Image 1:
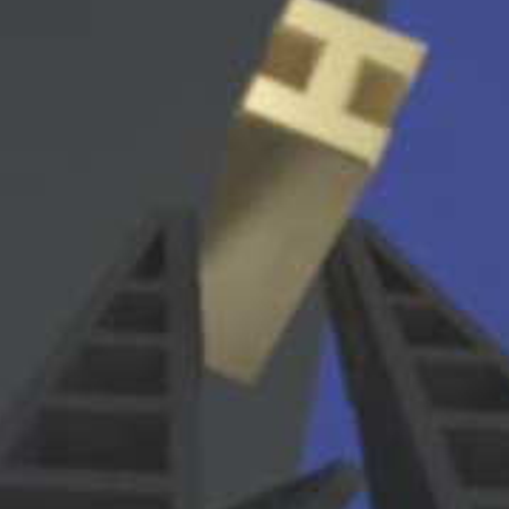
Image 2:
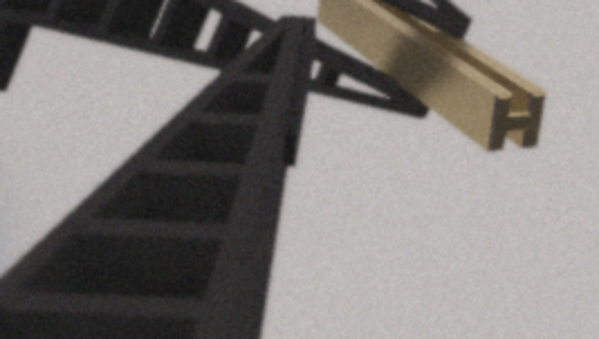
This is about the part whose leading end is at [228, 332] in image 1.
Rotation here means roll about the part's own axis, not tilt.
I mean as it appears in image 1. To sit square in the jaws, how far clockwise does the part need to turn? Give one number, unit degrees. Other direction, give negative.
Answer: -21.4

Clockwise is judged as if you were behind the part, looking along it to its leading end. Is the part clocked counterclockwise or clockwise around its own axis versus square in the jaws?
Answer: Clockwise
